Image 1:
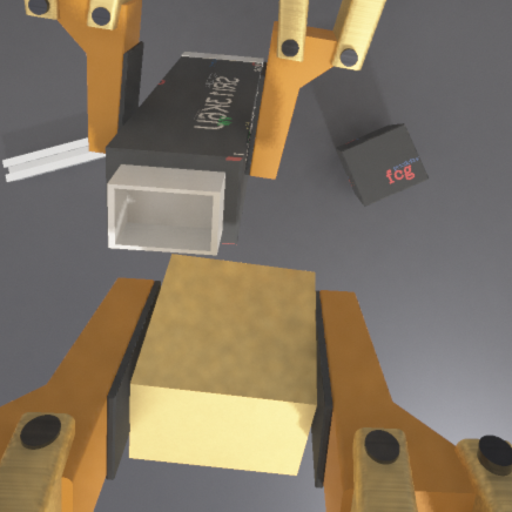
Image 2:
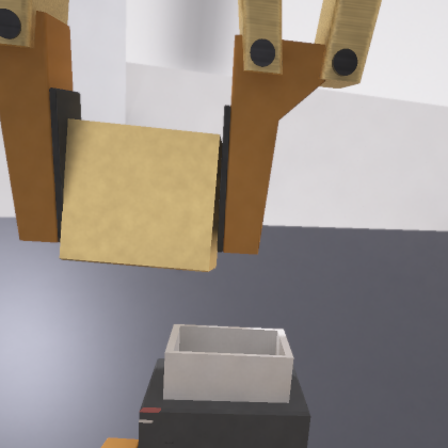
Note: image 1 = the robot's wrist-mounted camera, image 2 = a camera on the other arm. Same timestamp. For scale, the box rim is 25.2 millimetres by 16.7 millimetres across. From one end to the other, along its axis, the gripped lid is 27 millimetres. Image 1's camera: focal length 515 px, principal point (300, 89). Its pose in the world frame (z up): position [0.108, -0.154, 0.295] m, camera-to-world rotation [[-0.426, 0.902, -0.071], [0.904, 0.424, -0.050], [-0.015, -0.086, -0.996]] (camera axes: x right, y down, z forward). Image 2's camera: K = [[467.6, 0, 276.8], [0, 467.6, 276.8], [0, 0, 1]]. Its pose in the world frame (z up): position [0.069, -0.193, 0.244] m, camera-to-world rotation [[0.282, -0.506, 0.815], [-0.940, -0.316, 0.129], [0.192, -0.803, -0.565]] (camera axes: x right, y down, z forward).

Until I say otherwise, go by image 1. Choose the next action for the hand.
Swing the gripped lid's rear end 10° nearer to the camera, pivoting on its leading end. Twist it 4° anticlockwise, as seen from its rear end. Shift the gripped lid 20.5 mm to the left and 4.9 mm nearer to the camera. Then guide it straight on.
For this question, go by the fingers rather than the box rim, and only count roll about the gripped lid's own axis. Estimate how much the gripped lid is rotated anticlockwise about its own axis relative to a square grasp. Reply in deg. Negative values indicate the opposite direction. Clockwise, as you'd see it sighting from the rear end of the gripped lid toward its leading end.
-3
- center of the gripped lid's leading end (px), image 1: (239, 297)
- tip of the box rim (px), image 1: (163, 220)
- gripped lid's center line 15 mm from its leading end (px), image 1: (229, 363)
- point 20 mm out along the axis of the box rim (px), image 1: (139, 277)
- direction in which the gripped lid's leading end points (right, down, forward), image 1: [0.02, -0.46, 0.89]
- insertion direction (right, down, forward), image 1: [-0.02, -0.30, 0.95]
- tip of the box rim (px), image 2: (229, 339)
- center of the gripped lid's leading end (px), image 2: (146, 264)
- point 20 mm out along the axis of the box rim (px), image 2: (236, 247)
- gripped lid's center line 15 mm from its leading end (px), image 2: (151, 195)
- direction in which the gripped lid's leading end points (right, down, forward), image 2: [-0.09, 0.99, 0.05]
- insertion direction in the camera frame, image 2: [-0.09, 0.97, 0.22]
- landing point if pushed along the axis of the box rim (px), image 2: (144, 322)
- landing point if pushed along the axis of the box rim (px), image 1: (244, 258)
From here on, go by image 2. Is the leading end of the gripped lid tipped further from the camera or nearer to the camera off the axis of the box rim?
nearer
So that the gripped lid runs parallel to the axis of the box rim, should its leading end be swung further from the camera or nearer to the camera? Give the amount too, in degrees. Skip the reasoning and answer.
10° further
